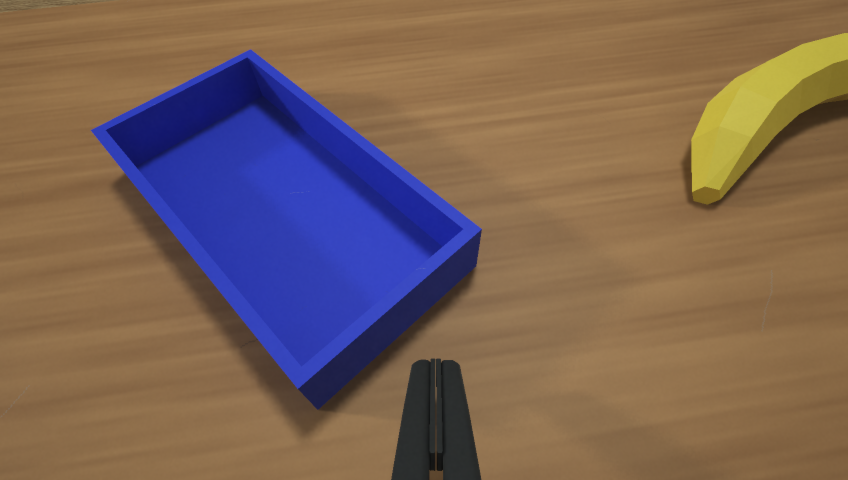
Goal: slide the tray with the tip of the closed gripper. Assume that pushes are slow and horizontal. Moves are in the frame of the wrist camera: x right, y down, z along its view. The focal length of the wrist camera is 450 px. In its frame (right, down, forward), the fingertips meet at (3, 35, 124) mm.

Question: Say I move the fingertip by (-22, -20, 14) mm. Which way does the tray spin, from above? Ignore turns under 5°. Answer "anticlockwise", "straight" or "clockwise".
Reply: straight
